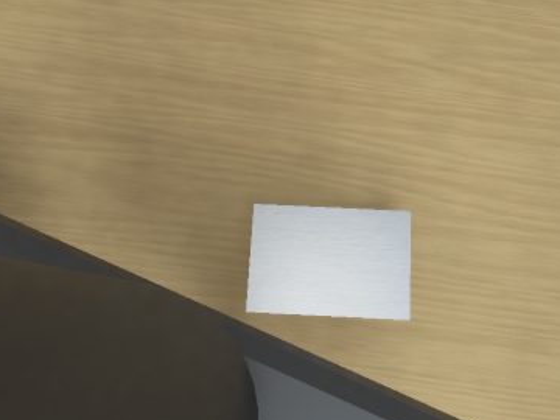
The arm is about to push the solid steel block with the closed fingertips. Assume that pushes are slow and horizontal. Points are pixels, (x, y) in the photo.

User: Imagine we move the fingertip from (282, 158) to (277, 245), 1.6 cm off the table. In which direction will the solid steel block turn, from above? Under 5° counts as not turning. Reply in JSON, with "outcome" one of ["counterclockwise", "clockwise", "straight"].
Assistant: {"outcome": "counterclockwise"}
